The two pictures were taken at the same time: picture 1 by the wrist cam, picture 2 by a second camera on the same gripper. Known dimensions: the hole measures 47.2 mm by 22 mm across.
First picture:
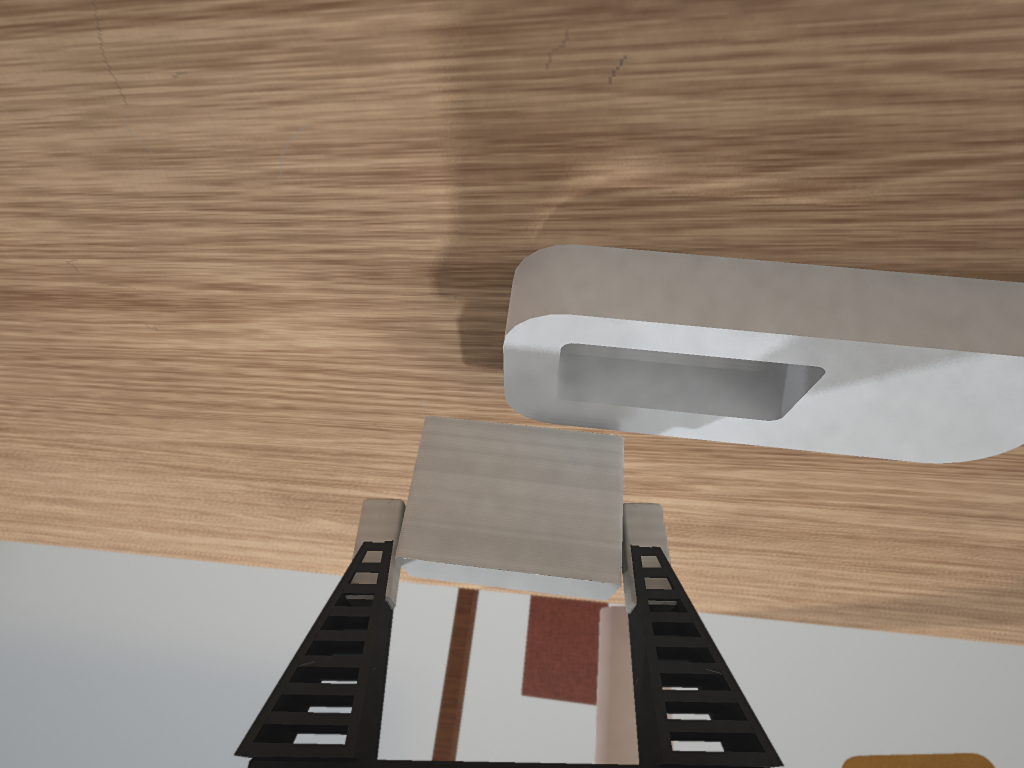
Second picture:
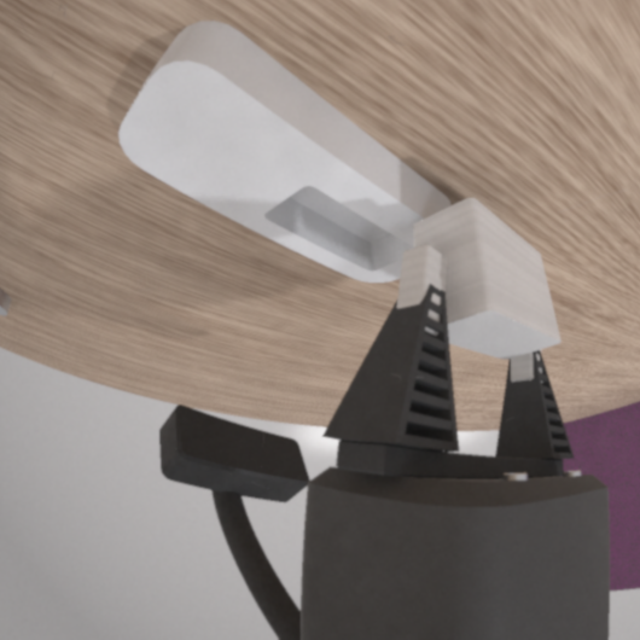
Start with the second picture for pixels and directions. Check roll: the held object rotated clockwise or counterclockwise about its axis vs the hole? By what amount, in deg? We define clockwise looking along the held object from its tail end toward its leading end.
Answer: 0.0 degrees
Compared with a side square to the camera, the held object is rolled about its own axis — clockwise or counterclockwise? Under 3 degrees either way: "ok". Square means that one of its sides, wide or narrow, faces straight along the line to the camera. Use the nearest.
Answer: counterclockwise
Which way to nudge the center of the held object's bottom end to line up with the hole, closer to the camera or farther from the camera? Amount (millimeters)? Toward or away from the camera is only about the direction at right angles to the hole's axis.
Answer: closer, 5.3 mm
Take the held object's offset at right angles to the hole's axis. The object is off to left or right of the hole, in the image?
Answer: Right
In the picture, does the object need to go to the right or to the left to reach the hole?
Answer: It needs to go to the left.
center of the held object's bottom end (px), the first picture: (523, 443)
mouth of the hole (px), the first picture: (678, 385)
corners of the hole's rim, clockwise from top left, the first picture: (561, 341), (830, 367), (778, 421), (553, 399)
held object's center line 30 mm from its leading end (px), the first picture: (508, 569)
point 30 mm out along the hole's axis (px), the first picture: (683, 539)
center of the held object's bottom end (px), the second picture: (483, 242)
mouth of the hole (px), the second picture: (344, 235)
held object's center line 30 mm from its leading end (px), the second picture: (498, 332)
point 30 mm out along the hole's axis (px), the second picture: (343, 329)
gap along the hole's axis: 2.5 mm
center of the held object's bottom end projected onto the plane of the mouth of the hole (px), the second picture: (481, 235)
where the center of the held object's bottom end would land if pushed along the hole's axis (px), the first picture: (524, 434)
